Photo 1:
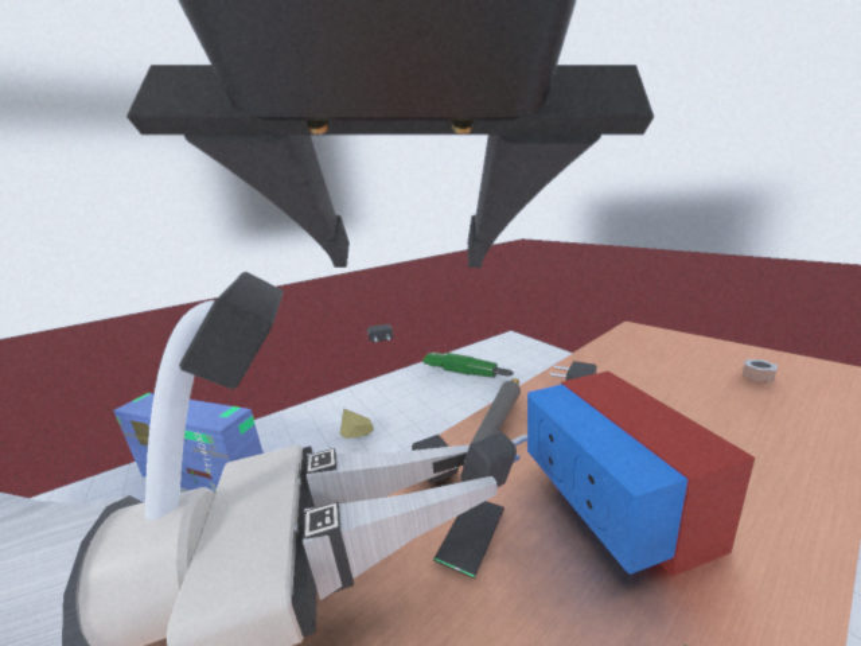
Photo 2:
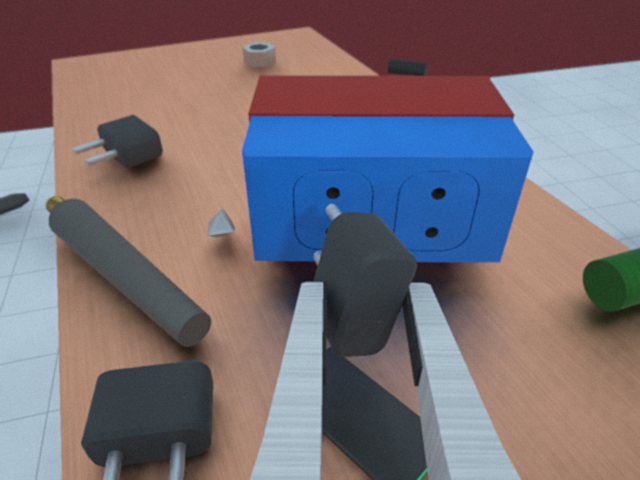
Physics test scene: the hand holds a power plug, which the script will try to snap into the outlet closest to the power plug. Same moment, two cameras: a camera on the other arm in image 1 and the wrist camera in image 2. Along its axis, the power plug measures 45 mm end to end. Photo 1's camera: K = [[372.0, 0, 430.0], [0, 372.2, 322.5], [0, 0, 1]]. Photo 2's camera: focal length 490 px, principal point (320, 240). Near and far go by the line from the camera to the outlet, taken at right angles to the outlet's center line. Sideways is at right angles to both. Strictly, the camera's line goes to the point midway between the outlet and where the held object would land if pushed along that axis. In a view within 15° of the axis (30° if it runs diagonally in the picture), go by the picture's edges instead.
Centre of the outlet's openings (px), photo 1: (551, 449)
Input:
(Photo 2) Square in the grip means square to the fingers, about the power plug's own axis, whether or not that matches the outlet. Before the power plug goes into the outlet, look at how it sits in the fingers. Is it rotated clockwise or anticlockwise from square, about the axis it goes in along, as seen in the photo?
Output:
It's rotated clockwise from square.
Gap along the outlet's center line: 20 mm
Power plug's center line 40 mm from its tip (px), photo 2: (369, 300)
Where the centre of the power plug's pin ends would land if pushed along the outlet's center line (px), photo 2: (324, 200)
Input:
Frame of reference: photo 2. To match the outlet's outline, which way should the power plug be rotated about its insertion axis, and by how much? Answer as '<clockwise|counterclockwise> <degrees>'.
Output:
counterclockwise 15
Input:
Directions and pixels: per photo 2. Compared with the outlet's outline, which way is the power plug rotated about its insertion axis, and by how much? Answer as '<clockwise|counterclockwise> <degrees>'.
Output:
clockwise 15
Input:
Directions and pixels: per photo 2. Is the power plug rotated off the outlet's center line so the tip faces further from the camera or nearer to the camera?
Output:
Further
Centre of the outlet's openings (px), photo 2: (332, 213)
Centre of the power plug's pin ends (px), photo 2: (324, 232)
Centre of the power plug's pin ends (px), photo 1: (522, 447)
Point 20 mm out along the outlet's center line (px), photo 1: (525, 457)
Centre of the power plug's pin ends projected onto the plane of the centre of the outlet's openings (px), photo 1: (548, 439)
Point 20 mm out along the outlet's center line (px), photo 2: (333, 245)
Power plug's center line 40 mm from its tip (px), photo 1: (478, 469)
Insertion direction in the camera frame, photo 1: [0.96, -0.17, 0.23]
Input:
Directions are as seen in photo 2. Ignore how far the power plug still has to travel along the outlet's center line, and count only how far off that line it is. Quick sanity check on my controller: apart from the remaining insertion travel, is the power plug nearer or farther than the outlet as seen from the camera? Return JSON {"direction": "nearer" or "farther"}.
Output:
{"direction": "nearer"}
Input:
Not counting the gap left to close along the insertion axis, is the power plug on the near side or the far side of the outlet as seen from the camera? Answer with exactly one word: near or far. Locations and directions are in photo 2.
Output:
near
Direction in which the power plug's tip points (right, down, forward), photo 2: [-0.32, -0.52, 0.79]
